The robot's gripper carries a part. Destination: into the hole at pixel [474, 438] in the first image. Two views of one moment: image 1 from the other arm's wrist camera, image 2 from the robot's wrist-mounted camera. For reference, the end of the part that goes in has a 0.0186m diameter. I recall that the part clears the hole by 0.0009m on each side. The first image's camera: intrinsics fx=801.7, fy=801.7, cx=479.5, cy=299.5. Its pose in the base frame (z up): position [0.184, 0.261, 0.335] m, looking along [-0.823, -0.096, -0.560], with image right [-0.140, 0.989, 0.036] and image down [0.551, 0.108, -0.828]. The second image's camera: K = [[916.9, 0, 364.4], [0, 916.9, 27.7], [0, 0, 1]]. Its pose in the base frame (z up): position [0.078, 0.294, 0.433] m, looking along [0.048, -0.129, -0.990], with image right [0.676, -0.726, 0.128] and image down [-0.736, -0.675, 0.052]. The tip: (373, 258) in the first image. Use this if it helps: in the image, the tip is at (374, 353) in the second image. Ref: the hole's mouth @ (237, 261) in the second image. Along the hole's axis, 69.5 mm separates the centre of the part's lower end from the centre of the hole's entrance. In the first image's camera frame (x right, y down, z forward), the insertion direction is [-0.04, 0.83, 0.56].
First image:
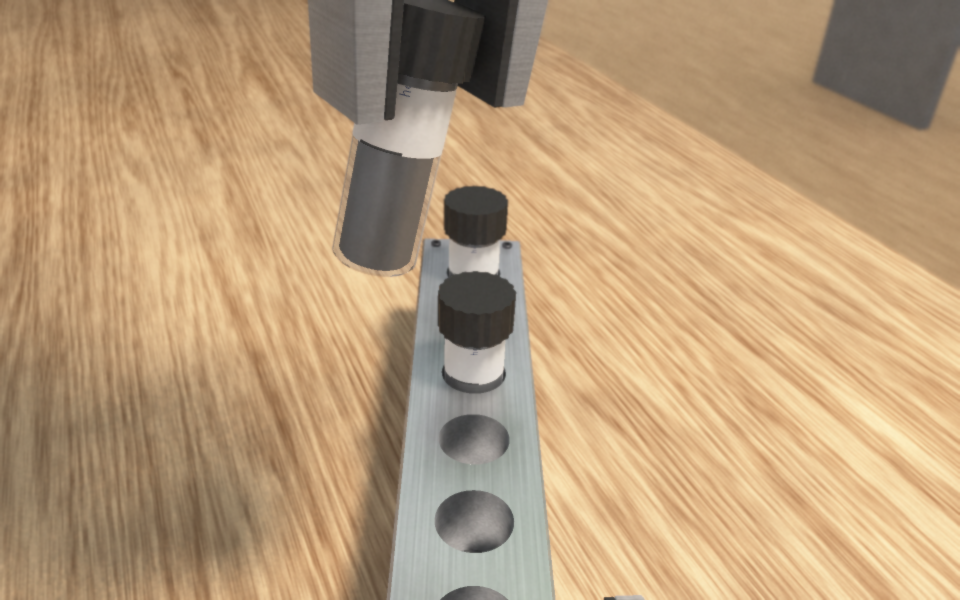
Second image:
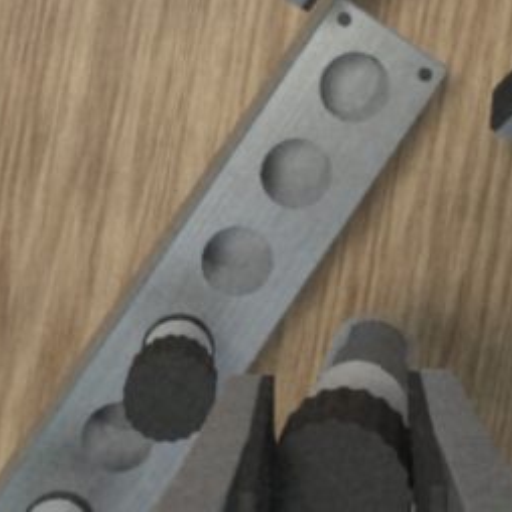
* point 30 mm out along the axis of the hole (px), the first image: (477, 355)
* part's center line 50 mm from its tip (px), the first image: (421, 26)
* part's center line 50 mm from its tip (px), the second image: (341, 477)
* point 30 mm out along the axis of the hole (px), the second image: (236, 297)
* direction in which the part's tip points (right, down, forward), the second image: [0.12, -0.04, 0.99]
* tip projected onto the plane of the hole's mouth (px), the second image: (341, 255)
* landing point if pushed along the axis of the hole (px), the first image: (383, 481)

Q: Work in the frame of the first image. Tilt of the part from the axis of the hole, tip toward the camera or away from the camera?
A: toward

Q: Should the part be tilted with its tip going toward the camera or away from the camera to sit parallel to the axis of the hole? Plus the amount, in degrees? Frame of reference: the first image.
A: away, 7.0°

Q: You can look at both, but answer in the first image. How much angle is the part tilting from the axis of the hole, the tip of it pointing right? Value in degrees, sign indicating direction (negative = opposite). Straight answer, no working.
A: -12.3

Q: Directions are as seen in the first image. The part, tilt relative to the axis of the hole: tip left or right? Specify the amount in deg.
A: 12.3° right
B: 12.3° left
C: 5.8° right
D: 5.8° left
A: B

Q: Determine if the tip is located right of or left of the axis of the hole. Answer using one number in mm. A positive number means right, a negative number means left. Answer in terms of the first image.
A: -24.9

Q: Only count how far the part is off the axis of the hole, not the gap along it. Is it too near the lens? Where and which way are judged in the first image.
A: Yes

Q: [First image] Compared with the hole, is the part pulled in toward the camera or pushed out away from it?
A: Pulled in

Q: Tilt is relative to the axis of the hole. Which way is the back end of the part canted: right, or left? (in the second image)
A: It's canted left.

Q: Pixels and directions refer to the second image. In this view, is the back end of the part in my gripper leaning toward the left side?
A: Yes
